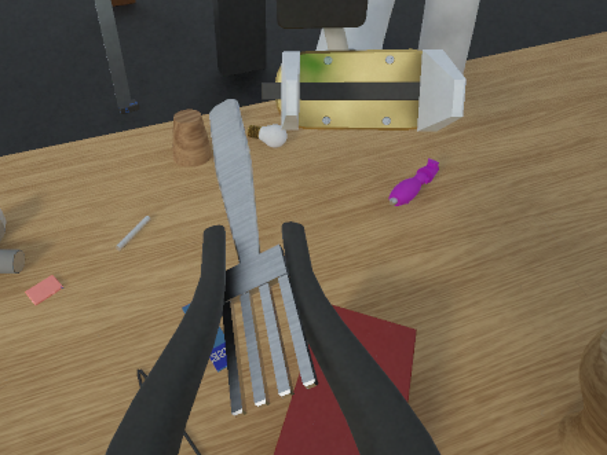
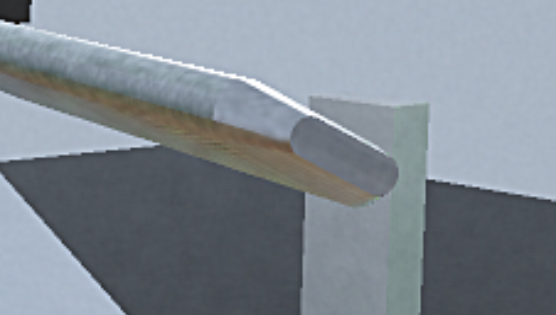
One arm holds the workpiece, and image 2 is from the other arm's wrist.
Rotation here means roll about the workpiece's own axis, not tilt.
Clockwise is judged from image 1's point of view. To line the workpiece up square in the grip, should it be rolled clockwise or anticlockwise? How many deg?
Clockwise, 27°

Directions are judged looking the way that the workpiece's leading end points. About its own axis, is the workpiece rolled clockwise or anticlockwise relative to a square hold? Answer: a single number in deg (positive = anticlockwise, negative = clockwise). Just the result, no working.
27

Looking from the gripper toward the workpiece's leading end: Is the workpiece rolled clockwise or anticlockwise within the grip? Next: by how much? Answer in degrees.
Anticlockwise, 27°

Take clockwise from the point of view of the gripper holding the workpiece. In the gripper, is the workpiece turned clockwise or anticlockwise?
Anticlockwise
